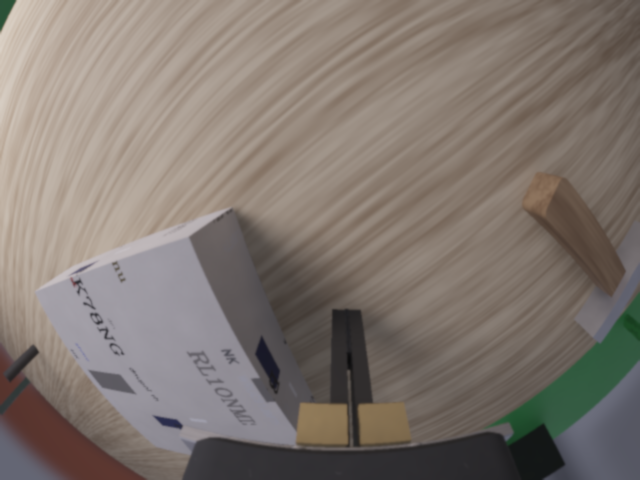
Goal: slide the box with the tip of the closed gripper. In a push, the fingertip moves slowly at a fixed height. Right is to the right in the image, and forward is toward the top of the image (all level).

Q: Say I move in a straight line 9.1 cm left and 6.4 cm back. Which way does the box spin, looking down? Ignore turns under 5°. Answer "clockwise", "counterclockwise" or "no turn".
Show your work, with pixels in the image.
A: The push goes from (345, 317) to (221, 375).
In the image, it goes mostly left.
The center of mass is at (172, 373). Projected to the push's height, it's at (181, 359).
The push's line passes below the center of mass.
Pushing left, below the center of mass, turns it clockwise.
Answer: clockwise

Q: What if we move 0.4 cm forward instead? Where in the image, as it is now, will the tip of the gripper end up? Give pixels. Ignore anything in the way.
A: (346, 311)

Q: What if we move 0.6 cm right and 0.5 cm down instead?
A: (355, 312)
